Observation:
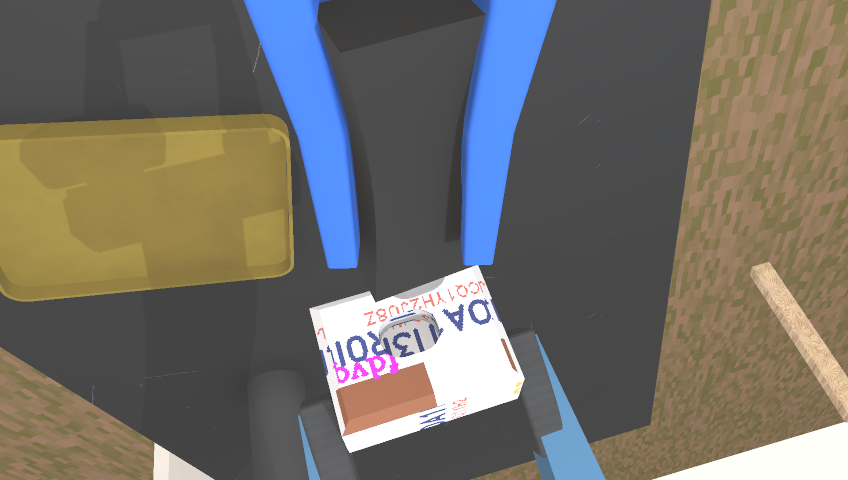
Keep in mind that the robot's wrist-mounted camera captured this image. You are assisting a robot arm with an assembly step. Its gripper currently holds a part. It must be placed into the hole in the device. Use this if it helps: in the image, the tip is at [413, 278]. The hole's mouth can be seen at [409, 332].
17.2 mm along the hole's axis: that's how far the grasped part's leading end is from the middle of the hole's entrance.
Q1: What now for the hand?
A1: Tilt the part's rear end 11 degrees towards the camera, pivoting on its tip. Twist it 7 degrees clockwise, as seen from its rear end. Move the part 1.8 mm left and 4.3 mm towards the camera. Then slide it straight in.

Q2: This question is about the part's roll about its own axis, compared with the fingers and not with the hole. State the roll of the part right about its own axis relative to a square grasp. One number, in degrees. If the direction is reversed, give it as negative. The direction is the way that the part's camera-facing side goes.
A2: 23

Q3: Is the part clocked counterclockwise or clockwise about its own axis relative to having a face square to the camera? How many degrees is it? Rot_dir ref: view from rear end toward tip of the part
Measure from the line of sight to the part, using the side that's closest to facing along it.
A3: 20 degrees counterclockwise
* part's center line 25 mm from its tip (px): [407, 186]
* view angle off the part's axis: 39 degrees
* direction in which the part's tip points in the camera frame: [0.03, 0.67, 0.74]
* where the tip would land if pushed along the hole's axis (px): [415, 314]
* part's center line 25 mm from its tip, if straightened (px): [409, 208]
